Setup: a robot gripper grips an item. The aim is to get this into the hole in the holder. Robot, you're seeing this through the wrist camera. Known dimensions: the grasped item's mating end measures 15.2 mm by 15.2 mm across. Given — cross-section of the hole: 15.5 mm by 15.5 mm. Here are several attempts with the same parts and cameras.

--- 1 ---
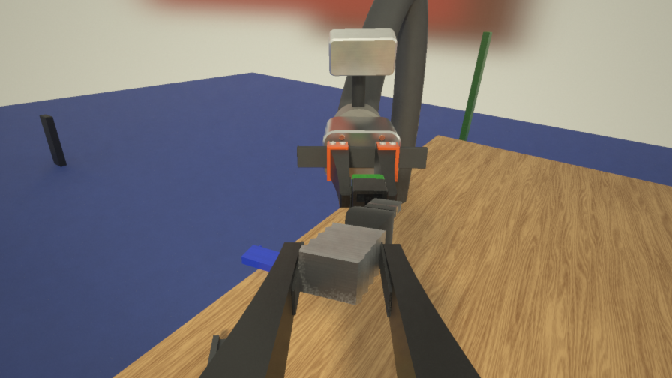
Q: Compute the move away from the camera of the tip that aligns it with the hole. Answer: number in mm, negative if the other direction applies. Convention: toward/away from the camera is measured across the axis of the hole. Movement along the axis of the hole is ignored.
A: -2.5
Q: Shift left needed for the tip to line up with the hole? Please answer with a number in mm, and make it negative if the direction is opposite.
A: 8.9
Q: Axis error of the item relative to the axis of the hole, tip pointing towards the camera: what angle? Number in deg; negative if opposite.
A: -15
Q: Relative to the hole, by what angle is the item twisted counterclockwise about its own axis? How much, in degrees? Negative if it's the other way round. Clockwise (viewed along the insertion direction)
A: 0
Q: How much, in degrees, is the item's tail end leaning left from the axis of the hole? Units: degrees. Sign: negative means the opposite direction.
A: 17
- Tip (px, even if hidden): (387, 212)

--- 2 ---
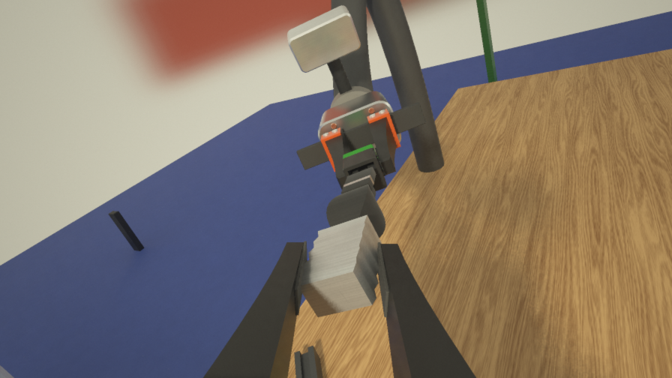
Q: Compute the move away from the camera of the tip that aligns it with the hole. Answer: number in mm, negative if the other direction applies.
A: 0.0
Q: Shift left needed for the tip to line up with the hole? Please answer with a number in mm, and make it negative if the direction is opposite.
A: 0.0
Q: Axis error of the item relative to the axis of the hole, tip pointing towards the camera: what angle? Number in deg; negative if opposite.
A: 3
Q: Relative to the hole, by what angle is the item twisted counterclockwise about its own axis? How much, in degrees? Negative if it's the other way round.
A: 4
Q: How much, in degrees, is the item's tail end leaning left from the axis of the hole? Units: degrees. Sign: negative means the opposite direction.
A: 11
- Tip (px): (365, 182)

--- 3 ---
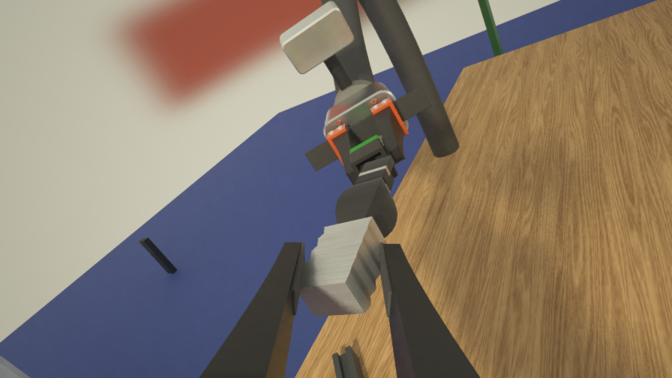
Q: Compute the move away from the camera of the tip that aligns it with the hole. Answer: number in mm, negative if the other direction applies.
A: 1.3
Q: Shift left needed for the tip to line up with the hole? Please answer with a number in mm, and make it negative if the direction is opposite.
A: 5.0
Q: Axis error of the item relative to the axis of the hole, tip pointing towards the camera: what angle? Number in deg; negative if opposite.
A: 7
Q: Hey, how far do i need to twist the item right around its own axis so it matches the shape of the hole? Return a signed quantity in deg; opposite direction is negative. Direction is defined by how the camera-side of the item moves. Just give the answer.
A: -4
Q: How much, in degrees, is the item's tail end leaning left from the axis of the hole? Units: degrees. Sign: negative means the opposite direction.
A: 21
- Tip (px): (384, 170)

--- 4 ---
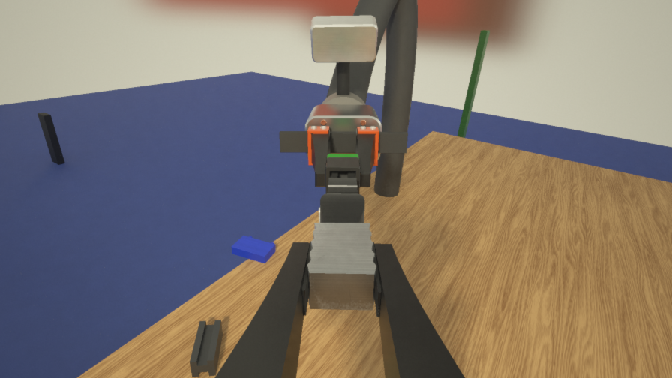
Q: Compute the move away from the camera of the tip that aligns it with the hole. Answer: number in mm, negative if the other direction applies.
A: 0.0
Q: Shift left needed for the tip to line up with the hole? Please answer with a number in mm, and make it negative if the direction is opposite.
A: 0.0
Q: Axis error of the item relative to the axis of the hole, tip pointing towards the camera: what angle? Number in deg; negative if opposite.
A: 0
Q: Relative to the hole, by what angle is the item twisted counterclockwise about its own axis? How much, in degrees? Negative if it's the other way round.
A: 0
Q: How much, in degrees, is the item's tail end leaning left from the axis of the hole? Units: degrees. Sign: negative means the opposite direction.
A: 0
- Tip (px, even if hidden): (342, 190)

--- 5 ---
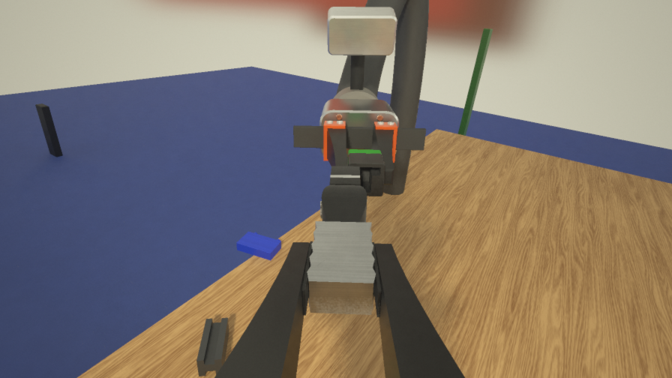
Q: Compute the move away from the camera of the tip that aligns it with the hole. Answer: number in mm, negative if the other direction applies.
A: 3.9
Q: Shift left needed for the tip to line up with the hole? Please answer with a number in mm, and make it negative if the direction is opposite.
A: -11.4
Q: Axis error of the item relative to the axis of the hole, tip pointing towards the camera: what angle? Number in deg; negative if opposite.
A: 6
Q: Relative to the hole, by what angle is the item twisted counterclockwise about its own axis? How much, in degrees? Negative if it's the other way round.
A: 1
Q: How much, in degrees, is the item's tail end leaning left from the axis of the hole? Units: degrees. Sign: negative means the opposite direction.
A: 2
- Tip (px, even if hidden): (345, 177)

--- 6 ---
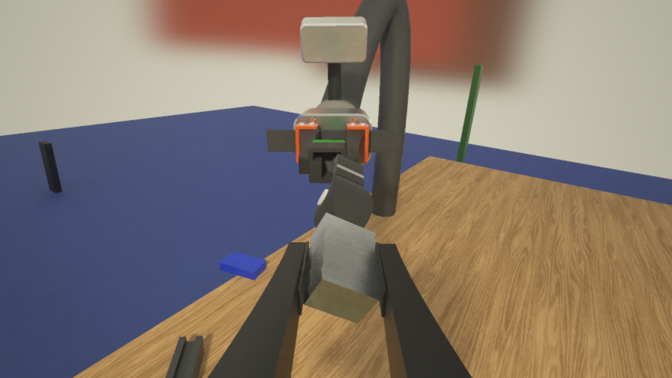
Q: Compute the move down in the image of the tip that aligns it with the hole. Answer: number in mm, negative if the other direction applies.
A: -1.2
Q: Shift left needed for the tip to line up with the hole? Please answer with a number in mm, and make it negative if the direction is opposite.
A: 9.4
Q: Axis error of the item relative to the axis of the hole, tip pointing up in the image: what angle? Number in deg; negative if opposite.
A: 17
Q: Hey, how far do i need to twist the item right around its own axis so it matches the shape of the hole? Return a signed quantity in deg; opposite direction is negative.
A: -27
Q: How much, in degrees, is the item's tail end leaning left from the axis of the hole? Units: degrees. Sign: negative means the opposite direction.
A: 1
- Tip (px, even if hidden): (343, 169)

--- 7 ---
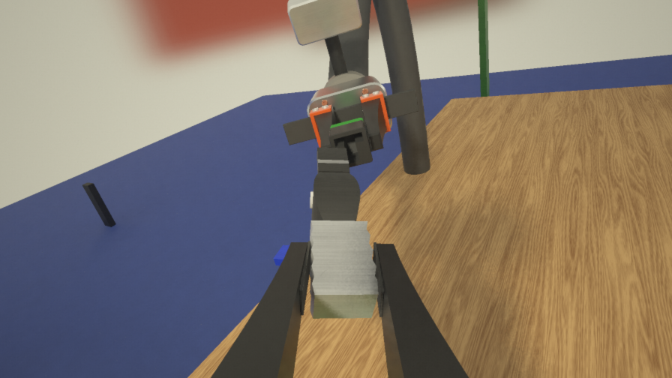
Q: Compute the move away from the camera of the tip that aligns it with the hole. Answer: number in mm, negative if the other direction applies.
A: -4.4
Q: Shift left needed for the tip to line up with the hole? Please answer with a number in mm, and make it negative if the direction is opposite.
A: -10.8
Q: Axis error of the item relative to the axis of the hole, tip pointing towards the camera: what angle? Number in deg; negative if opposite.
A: 18
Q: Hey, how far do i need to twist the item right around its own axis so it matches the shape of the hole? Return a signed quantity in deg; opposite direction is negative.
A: -20
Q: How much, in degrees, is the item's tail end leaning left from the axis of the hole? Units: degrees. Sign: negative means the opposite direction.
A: -5
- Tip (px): (330, 159)

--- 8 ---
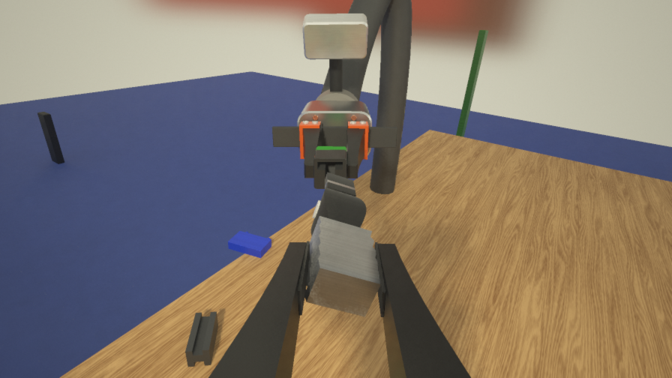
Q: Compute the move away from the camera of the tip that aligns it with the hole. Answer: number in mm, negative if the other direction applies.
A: -0.4
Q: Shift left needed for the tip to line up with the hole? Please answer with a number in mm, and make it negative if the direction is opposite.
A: 4.1
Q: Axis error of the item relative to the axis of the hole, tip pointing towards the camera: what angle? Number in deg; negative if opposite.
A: 1
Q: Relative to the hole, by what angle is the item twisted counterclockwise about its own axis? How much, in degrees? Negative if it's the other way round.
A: -19
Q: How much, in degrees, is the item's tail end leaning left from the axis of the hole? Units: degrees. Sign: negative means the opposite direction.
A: -3
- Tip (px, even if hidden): (335, 187)
